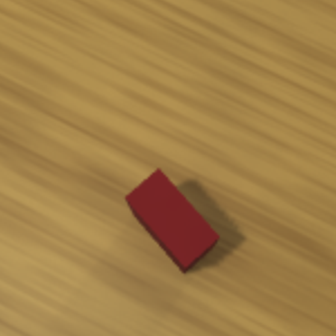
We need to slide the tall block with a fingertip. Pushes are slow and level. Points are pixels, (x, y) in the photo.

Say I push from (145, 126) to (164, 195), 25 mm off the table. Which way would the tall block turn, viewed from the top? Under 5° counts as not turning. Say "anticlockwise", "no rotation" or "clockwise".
no rotation
